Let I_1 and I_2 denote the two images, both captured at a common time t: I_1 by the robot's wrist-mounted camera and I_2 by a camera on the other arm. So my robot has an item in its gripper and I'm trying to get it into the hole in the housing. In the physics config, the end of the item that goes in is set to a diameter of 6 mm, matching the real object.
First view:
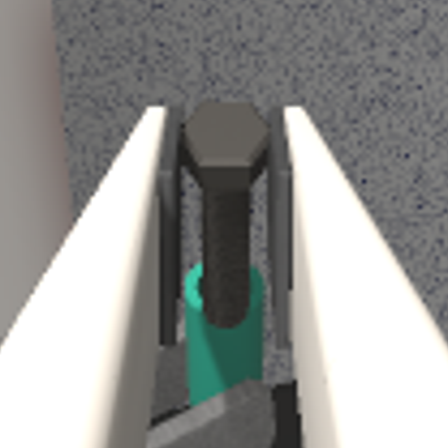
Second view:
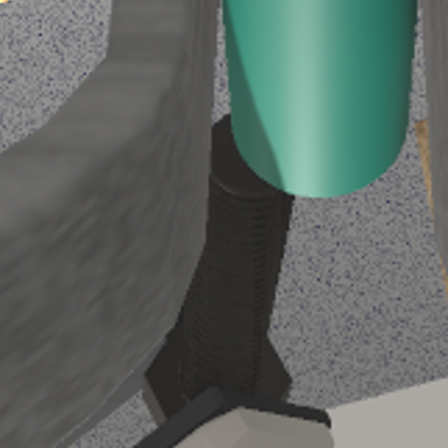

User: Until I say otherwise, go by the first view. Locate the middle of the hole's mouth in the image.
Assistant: (224, 286)
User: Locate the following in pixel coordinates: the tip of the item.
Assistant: (225, 310)
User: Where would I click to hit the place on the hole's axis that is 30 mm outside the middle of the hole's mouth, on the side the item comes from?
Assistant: (222, 116)
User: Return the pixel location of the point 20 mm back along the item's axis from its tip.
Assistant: (225, 216)
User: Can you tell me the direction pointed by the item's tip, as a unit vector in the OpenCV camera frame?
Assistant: [0.00, 0.66, 0.75]
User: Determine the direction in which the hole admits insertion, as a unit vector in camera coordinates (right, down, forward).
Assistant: [0.01, 0.75, 0.66]
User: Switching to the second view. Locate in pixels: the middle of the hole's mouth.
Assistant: (319, 115)
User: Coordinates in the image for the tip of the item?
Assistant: (252, 150)
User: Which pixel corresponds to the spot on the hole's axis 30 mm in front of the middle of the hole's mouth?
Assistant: (319, 320)
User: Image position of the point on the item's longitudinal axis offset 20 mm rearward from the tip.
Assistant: (229, 306)
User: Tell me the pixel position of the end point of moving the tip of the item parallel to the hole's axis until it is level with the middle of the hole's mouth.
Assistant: (252, 146)
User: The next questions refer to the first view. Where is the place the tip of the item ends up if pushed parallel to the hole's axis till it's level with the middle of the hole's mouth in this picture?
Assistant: (225, 312)
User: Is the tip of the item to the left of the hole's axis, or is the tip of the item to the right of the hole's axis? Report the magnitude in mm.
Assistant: 0.1 mm right
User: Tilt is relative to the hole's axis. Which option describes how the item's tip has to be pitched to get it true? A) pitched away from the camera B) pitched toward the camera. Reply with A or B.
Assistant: B
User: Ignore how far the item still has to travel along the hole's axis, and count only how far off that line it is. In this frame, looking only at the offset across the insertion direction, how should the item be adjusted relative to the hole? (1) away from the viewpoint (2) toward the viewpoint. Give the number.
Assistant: 1
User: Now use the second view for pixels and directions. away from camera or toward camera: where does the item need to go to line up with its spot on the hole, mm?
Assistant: away from camera, 1.8 mm
